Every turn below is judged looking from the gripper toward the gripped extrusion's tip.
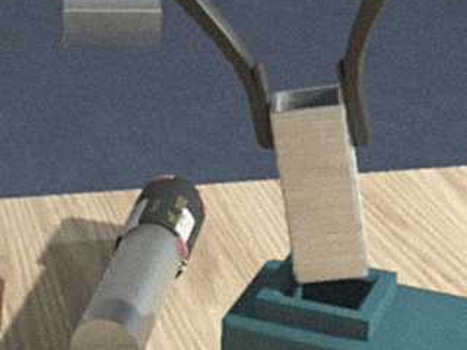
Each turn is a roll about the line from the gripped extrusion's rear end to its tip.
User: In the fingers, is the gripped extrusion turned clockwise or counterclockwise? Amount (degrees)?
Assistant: 15° counterclockwise
